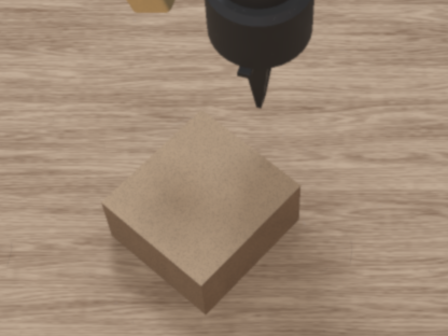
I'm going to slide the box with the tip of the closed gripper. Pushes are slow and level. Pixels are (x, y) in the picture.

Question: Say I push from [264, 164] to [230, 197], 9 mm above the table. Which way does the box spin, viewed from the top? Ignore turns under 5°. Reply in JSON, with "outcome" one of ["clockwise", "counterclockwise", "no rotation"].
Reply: {"outcome": "no rotation"}
